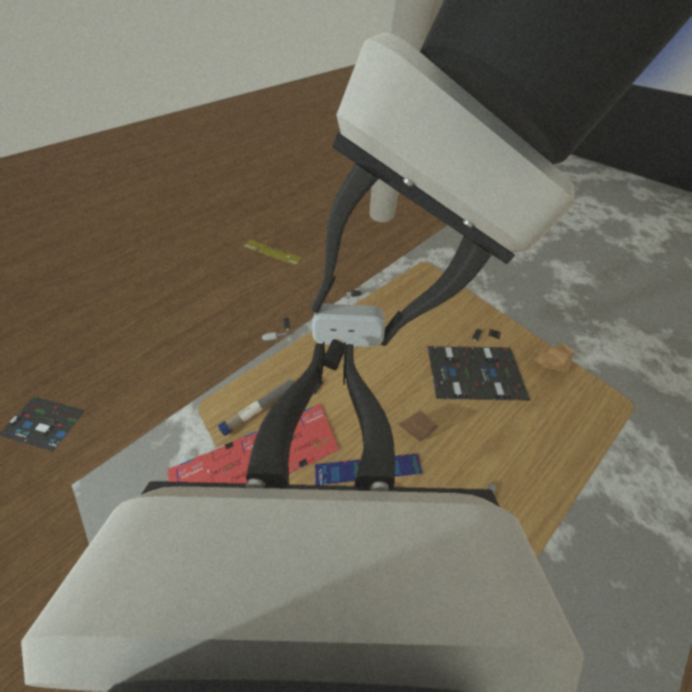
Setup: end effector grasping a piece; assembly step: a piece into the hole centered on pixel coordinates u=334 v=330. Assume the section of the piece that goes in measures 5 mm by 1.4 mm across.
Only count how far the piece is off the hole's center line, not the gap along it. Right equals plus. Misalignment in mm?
5 mm

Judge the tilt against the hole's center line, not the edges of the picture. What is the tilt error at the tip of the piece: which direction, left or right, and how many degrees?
Right, 7°

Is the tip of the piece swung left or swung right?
It's swung right.
